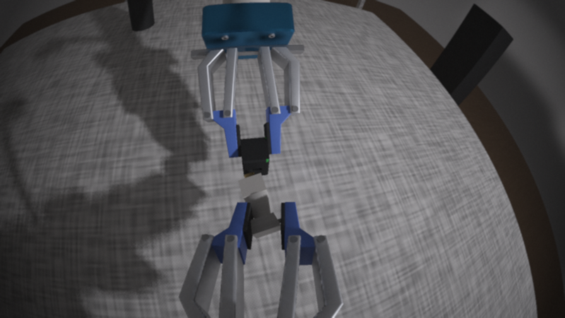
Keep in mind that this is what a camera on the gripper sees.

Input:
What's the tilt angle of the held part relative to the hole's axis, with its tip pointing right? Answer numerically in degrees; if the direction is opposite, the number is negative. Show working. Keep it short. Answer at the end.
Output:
Tip at [248, 174]
30 mm back along its center line: [260, 210]
If it were straight, that would be at [253, 212]
The difference has a component of 7.8 px right
At about 1.43 px/mm, that's 7.8 / 1.43 = 5.5 mm
Its back end leans asin(5.5 / 30) = 11° that way, so its tip points left
=> -11
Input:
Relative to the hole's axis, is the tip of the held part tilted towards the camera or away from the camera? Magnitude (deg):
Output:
away, 3 degrees
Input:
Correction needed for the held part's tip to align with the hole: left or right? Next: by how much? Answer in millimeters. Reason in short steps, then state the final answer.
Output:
Tip at [248, 174], hole at [256, 169]
Gap along the axis ≈ 2.8 mm
Pushed straight in, it lands at [248, 170]
Its miss has a component of 7.7 px left
Scale that way ≈ 1.32 px/mm
Offset = 7.7 / 1.32 = 5.8 mm
=> right, 5.8 mm
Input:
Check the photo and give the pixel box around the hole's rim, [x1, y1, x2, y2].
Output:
[250, 168, 261, 171]
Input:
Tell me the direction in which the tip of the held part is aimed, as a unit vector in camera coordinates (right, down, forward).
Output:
[-0.33, -0.82, 0.47]
